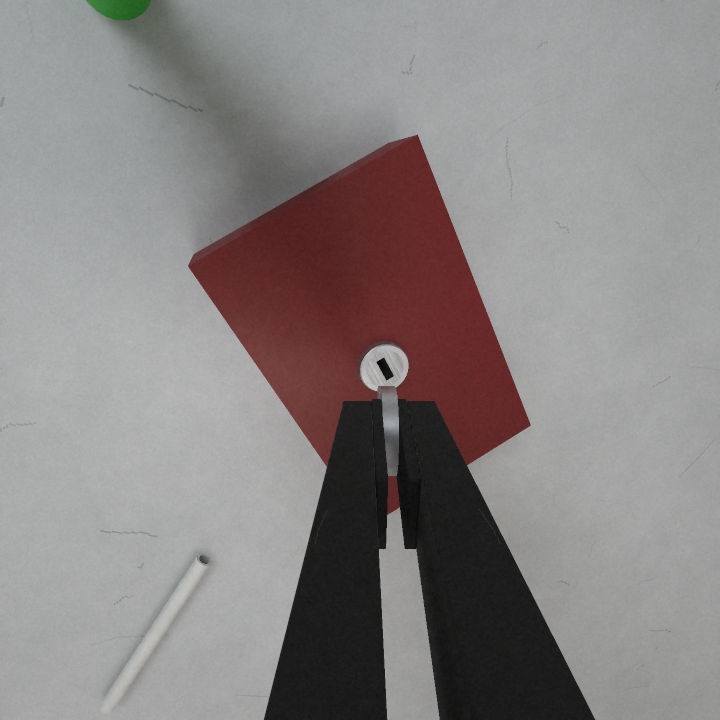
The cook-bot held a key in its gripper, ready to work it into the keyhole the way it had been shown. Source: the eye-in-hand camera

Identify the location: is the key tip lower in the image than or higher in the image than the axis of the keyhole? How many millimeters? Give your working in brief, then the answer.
Tip at (381,392), keyhole at (385,369)
Gap along the axis ≈ 15.5 mm
Pushed straight in, it lands at (368,374)
Its miss has a component of 3.7 px down in the image
Scale that way ≈ 2.58 px/mm
Offset = 3.7 / 2.58 = 1.4 mm
Answer: lower, 1.4 mm
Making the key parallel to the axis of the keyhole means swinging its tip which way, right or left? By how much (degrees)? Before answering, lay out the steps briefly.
Tip at (381,392)
30 mm back along its center line: (386,423)
If it were straight, that would be at (415,437)
The difference has a component of 28.1 px left
At about 3.6 px/mm, that's 28.1 / 3.6 = 7.8 mm
Its rear end leans asin(7.8 / 30) = 15° that way, so its tip points right
Answer: left, 15°
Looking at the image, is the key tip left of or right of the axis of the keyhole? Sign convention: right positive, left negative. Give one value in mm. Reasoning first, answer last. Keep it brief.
Tip at (381,392), keyhole at (385,369)
Gap along the axis ≈ 15.5 mm
Pushed straight in, it lands at (368,374)
Its miss has a component of 17.0 px left
Scale that way ≈ 2.68 px/mm
Offset = 17.0 / 2.68 = 6.3 mm
Answer: -6.3
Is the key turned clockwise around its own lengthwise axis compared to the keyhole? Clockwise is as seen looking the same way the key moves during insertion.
yes
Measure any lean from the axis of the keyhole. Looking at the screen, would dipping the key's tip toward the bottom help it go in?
No
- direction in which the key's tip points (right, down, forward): [0.00, -0.20, 0.98]
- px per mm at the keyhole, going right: 2.7
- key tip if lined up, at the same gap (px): (399,386)
